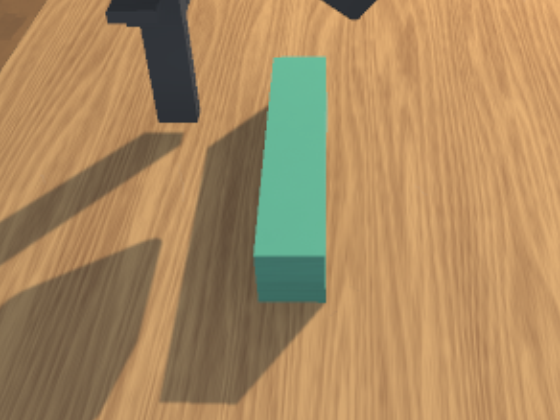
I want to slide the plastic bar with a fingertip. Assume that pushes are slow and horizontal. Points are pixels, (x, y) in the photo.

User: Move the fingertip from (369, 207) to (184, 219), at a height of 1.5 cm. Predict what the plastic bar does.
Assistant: It slides, and turns clockwise by about 45° (seen from above).
